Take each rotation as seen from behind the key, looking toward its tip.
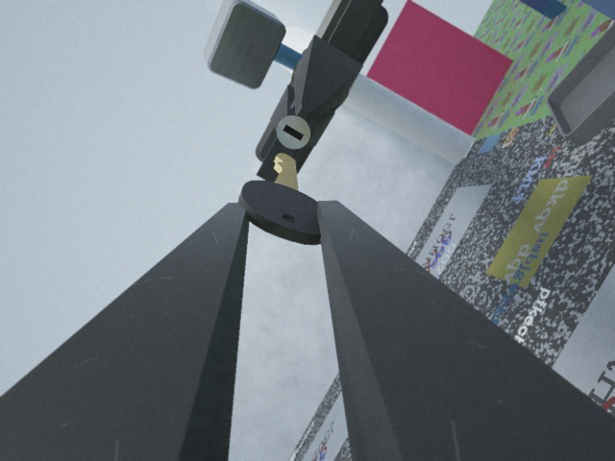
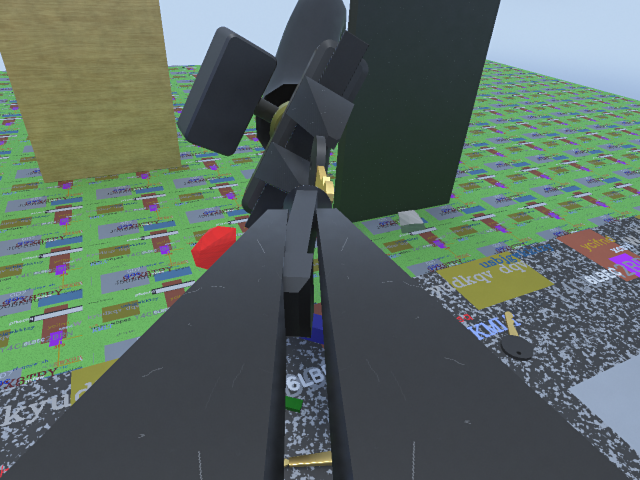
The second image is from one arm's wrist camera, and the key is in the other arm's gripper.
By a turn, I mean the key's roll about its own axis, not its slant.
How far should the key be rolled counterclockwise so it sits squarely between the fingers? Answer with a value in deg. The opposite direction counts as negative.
23
